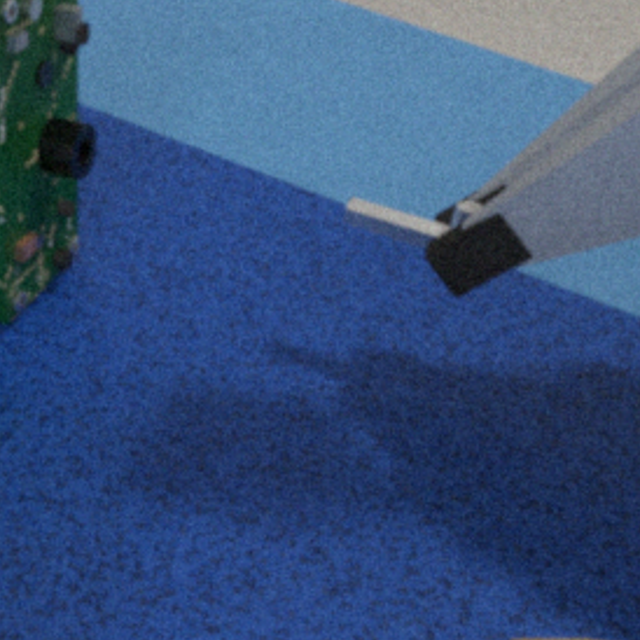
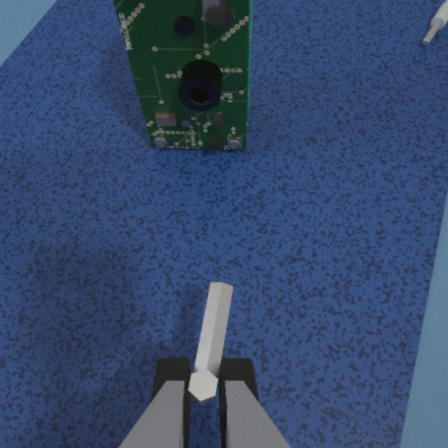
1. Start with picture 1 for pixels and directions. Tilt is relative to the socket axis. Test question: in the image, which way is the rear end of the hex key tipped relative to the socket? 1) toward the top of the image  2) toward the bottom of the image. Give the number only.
2
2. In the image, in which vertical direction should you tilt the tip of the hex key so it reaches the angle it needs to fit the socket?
Down
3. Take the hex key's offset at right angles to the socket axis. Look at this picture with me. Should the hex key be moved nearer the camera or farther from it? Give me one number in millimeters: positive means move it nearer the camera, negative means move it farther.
+16.0 mm
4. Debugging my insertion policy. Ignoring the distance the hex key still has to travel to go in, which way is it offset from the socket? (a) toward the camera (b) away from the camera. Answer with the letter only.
b
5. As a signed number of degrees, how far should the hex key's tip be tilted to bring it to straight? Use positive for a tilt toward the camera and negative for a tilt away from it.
+3.7°
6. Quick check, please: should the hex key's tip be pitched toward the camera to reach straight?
Yes
